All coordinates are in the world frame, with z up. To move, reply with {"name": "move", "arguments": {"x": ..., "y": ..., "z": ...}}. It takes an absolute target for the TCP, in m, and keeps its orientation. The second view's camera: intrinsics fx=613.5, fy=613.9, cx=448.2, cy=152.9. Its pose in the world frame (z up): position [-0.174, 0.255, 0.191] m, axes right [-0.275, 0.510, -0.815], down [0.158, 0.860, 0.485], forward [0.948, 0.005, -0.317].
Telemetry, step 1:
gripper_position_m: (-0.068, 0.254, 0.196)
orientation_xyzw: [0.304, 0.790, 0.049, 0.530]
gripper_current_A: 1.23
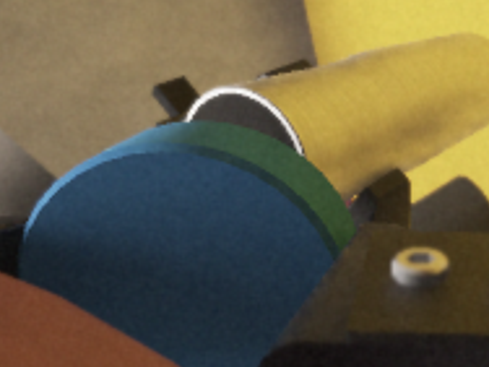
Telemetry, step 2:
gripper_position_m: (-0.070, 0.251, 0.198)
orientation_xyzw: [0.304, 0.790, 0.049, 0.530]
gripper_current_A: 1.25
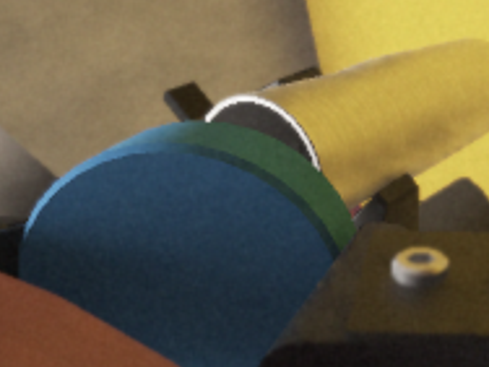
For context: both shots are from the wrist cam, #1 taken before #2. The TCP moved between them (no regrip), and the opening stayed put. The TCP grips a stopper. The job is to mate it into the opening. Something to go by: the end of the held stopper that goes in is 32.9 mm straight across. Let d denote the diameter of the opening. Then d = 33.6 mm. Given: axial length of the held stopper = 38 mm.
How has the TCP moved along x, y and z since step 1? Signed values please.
(-0.002, -0.003, 0.002)
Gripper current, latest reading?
1.25 A
